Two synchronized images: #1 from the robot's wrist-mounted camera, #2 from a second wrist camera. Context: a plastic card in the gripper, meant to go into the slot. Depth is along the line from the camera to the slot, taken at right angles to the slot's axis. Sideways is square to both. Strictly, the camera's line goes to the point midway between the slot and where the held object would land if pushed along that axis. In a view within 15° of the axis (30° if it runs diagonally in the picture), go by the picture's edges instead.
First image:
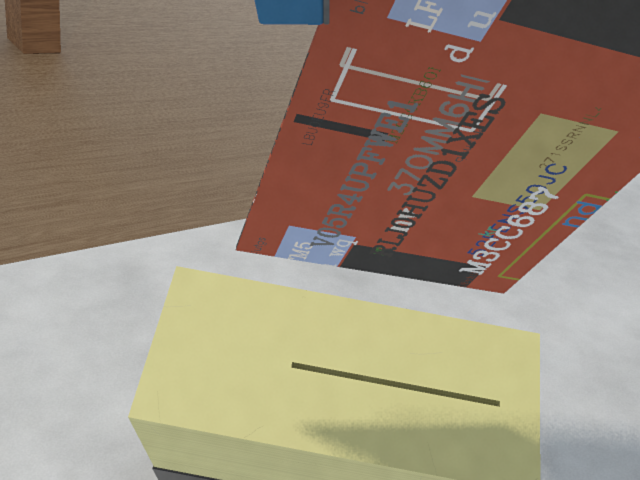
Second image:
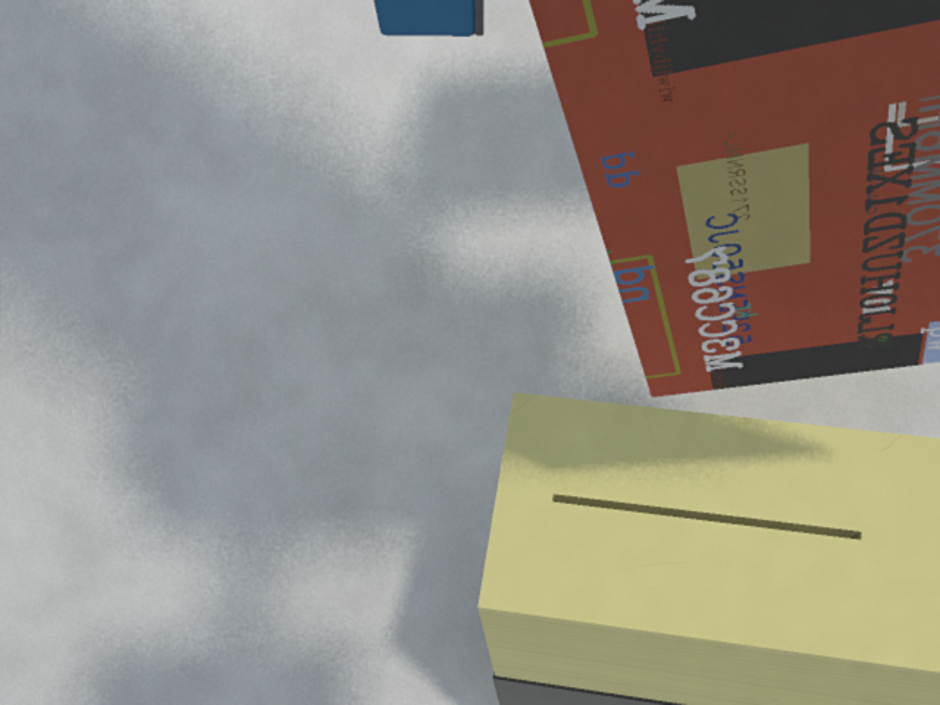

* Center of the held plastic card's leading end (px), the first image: (375, 271)
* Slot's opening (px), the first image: (395, 384)
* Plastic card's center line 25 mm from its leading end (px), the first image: (430, 198)
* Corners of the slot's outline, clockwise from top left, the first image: (295, 362), (497, 400), (497, 406), (293, 368)
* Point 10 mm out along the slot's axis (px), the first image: (402, 370)
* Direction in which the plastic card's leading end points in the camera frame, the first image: [-0.29, 0.51, 0.81]
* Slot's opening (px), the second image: (703, 516)
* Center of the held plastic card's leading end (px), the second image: (857, 370)
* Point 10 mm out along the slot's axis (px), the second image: (710, 494)
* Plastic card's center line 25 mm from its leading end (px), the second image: (864, 265)
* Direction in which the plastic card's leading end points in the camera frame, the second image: [0.29, 0.48, 0.83]
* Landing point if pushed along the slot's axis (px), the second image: (780, 525)
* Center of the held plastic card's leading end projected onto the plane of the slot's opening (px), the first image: (343, 375)

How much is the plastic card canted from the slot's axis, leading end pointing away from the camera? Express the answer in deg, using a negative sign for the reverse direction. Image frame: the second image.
6

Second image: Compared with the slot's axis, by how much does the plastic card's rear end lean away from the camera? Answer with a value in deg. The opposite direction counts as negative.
-6

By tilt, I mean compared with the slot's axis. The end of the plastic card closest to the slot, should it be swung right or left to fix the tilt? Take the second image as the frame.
It should be swung left.

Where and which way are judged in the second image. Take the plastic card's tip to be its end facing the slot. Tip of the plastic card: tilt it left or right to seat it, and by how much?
Left by 10°

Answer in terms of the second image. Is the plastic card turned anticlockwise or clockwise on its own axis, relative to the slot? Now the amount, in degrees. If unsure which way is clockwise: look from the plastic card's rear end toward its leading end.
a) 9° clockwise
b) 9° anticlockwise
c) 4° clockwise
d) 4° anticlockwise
b

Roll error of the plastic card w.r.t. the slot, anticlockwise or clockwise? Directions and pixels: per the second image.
Anticlockwise

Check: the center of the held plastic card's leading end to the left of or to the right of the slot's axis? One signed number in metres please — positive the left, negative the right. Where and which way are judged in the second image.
-0.0129

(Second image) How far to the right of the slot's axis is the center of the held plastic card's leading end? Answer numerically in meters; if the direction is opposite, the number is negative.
0.0129
